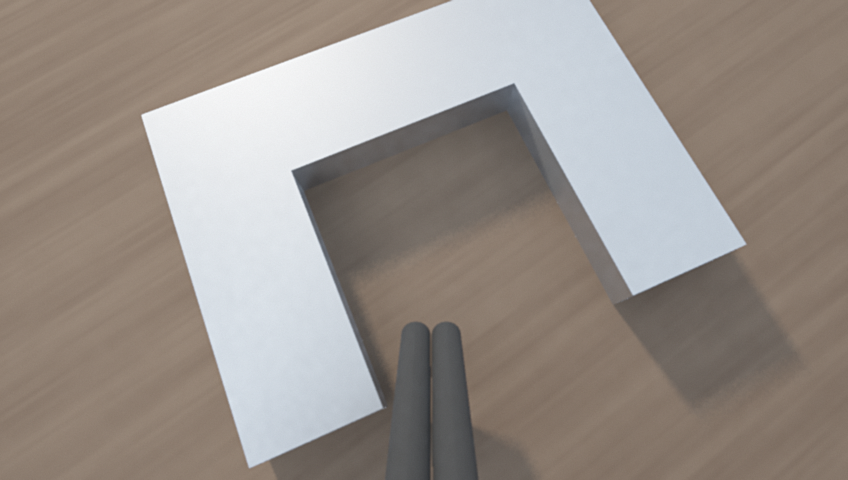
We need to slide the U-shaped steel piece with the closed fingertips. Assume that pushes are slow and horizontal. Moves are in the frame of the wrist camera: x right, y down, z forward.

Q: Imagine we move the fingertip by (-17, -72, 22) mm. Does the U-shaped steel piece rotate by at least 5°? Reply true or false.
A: true
